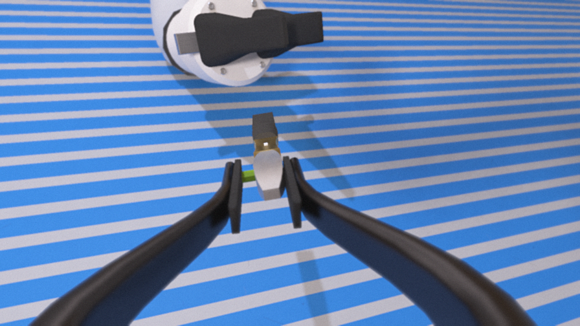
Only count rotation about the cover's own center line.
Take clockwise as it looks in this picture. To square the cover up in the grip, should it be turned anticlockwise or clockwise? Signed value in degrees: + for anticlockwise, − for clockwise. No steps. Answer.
-6.2
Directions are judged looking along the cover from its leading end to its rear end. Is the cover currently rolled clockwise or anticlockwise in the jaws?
Clockwise
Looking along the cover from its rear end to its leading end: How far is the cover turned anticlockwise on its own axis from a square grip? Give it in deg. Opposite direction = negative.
6.2
